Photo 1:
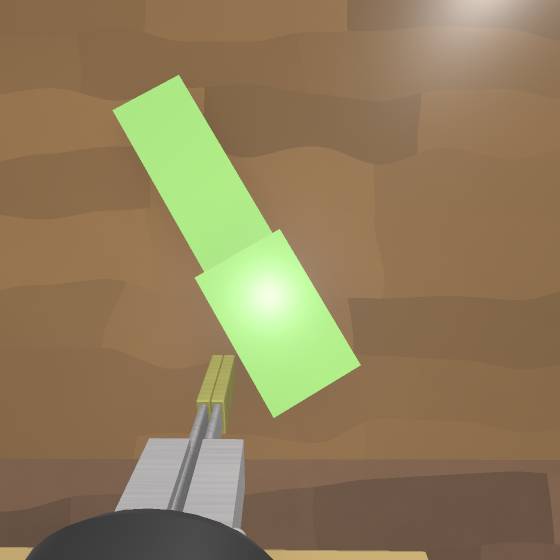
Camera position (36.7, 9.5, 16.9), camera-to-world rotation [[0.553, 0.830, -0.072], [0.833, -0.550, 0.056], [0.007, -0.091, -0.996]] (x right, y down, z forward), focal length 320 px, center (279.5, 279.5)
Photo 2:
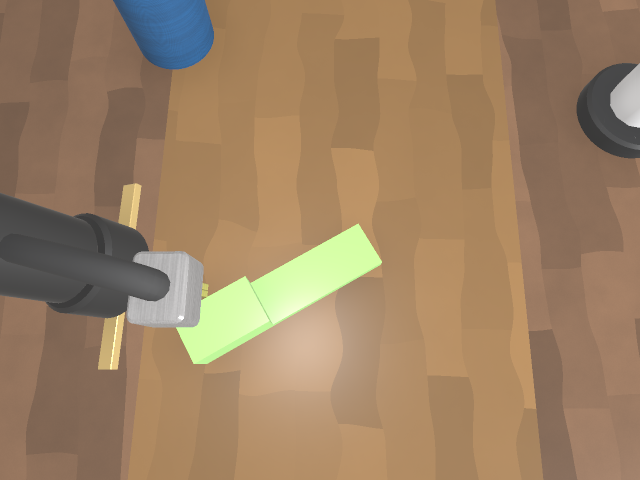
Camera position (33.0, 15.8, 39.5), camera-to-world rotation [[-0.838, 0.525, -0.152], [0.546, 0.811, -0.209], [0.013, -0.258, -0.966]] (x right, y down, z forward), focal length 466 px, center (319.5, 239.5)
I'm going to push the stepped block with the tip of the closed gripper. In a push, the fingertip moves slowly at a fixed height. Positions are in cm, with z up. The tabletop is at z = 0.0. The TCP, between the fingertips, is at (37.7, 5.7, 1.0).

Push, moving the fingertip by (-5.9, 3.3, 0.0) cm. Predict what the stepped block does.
It slides, and turns clockwise by about 10° (seen from above).

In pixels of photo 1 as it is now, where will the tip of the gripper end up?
(215, 233)

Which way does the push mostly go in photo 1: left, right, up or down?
up
